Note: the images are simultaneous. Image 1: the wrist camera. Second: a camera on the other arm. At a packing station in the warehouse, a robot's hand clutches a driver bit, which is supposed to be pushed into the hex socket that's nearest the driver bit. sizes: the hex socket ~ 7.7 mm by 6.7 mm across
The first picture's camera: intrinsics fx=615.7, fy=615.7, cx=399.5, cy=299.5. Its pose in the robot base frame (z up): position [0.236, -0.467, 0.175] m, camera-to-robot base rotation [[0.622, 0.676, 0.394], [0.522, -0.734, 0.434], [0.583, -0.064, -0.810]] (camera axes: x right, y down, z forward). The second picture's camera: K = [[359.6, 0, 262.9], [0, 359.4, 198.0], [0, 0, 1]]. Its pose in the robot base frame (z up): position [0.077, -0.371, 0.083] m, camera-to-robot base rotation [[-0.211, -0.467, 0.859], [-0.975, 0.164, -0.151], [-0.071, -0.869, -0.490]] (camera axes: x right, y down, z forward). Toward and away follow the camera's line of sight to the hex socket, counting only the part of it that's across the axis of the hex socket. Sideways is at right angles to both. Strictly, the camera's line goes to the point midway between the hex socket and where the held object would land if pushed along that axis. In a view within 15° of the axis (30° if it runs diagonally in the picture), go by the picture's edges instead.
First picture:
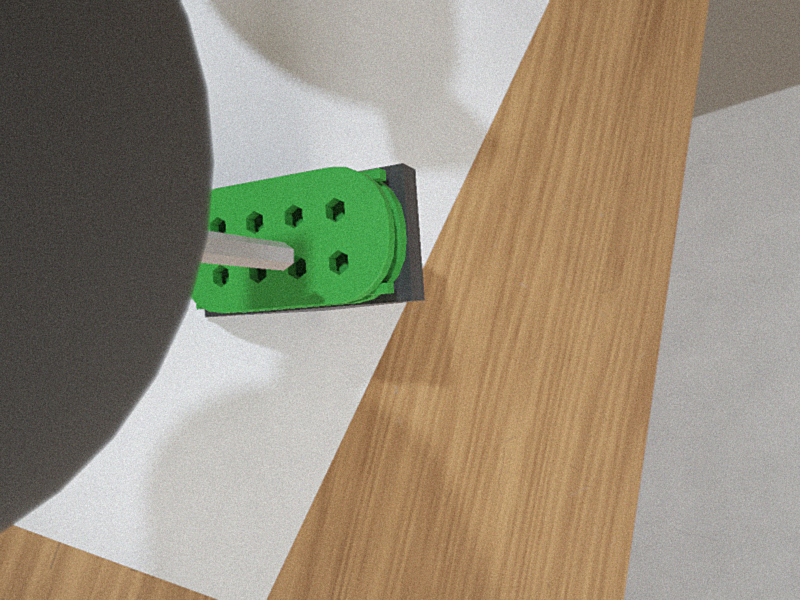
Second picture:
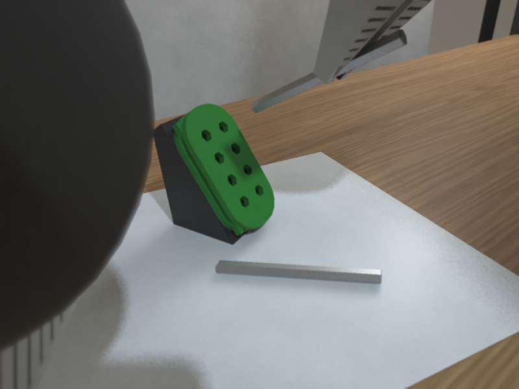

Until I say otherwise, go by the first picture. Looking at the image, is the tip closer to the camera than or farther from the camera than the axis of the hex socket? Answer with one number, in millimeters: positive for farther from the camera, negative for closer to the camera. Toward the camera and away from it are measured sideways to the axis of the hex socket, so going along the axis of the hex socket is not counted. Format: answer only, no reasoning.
0

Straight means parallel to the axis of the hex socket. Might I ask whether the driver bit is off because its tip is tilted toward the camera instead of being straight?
Yes

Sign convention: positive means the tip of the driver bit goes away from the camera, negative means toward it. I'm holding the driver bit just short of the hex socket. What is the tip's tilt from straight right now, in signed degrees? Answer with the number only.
-6

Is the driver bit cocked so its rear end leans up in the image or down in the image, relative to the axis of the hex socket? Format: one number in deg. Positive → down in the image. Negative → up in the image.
-1
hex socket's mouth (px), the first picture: (338, 262)
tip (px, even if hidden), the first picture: (284, 256)
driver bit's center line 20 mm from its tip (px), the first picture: (228, 249)
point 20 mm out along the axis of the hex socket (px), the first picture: (301, 258)
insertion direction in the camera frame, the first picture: [0.40, 0.00, 0.91]
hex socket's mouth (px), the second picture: (223, 127)
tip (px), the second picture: (254, 107)
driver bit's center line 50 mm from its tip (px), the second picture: (330, 71)
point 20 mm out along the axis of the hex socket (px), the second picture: (245, 113)
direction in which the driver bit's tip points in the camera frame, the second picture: [-0.71, 0.16, 0.68]
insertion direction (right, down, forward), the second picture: [-0.69, 0.25, 0.68]
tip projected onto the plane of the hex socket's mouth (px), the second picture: (223, 127)
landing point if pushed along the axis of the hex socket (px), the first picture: (338, 262)

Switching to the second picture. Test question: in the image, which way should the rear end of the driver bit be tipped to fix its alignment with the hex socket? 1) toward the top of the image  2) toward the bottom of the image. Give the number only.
1

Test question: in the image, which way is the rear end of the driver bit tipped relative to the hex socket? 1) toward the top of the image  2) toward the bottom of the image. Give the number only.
2
